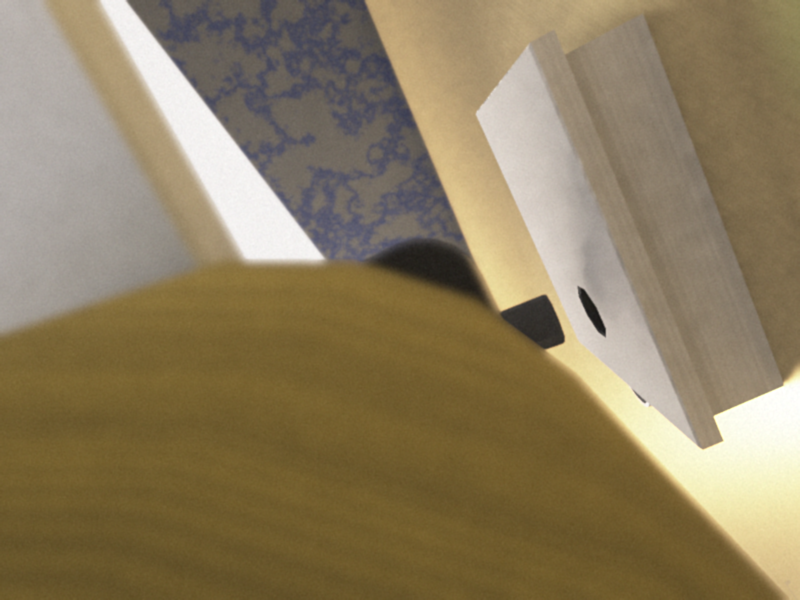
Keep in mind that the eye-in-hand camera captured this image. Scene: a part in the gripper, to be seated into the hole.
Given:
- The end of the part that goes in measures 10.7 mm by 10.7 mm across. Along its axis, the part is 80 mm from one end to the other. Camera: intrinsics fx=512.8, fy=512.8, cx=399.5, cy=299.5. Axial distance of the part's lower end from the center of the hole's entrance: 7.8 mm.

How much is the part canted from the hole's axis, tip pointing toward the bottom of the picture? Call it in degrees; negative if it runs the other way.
4.7

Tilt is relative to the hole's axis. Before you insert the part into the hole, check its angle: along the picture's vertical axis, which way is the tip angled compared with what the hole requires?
Down

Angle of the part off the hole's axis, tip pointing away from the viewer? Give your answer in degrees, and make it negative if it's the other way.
-13.3

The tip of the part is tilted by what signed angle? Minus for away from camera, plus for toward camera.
+13.3°

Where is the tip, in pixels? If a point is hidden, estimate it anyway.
[555, 317]

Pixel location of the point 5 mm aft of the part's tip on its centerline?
[533, 325]

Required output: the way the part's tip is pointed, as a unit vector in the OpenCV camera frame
[0.86, -0.37, -0.35]

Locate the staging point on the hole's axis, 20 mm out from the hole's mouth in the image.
[507, 350]
